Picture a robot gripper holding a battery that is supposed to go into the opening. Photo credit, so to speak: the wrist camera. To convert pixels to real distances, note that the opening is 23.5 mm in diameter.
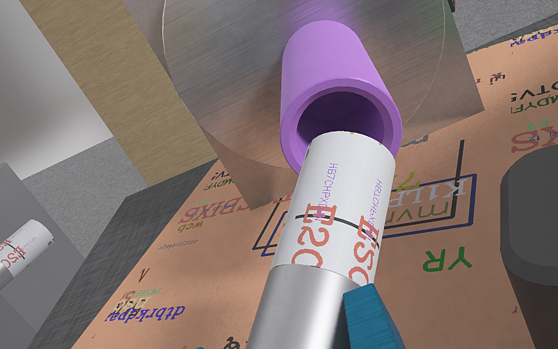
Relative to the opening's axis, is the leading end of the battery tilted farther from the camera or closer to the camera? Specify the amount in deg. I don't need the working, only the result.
25 degrees closer
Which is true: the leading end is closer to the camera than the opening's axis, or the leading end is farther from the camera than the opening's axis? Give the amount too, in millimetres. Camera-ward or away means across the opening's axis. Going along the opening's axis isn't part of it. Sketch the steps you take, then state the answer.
Leading end at [350, 159], opening at [340, 136]
Gap along the axis ≈ 15.7 mm
Pushed straight in, it lands at [344, 133]
Its miss has a component of 2.4 px closer to the camera
Scale that way ≈ 3.49 px/mm
Offset = 2.4 / 3.49 = 0.7 mm
Answer: 0.7 mm closer
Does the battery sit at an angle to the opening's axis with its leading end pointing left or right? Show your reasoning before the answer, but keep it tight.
Leading end at [350, 159]
30 mm back along its center line: [321, 274]
If it were straight, that would be at [368, 229]
The difference has a component of 58.4 px left
At about 5.15 px/mm, that's 58.4 / 5.15 = 11.3 mm
Its rear end leans asin(11.3 / 30) = 22° that way, so its leading end points right
Answer: Right
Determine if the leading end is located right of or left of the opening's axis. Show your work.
Leading end at [350, 159], opening at [340, 136]
Gap along the axis ≈ 15.7 mm
Pushed straight in, it lands at [344, 133]
Its miss has a component of 4.0 px right
Scale that way ≈ 3.83 px/mm
Offset = 4.0 / 3.83 = 1.0 mm
Answer: Right
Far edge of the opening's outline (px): [350, 174]
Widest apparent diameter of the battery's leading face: 90 px
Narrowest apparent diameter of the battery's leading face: 52 px
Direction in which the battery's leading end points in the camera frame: [0.27, -0.80, 0.53]
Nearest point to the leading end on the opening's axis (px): [347, 162]
